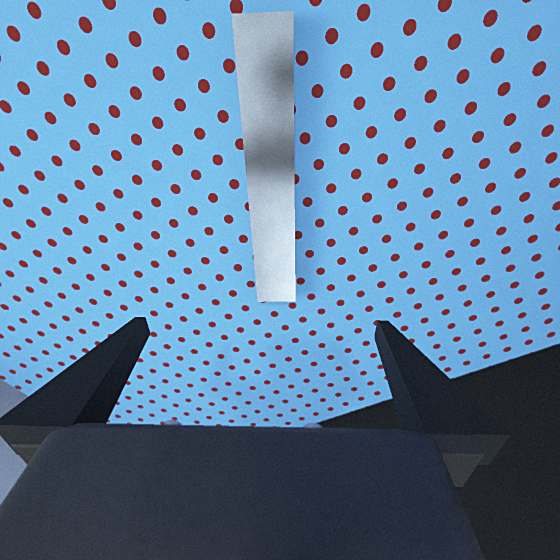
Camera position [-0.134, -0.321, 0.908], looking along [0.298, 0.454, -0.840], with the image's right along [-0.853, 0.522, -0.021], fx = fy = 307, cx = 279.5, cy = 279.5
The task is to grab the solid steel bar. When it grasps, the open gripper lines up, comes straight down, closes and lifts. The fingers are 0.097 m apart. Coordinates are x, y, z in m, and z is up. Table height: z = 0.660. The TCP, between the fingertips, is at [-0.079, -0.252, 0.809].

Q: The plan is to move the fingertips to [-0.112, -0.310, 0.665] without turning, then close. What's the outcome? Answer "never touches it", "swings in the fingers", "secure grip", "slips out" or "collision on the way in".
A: swings in the fingers

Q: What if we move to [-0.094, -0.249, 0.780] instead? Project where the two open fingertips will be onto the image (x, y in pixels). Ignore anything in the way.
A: [194, 279] and [391, 281]

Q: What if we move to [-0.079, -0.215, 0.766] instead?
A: [219, 317] and [382, 320]

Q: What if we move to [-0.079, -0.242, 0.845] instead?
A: [126, 413] and [412, 418]

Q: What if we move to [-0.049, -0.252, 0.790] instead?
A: [119, 322] and [310, 325]

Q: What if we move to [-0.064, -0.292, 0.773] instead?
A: [93, 232] and [294, 234]

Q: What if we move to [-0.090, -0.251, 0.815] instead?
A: [161, 325] and [404, 328]

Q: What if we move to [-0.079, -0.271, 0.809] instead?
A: [112, 292] and [356, 295]

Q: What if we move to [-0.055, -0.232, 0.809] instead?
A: [140, 371] and [342, 374]
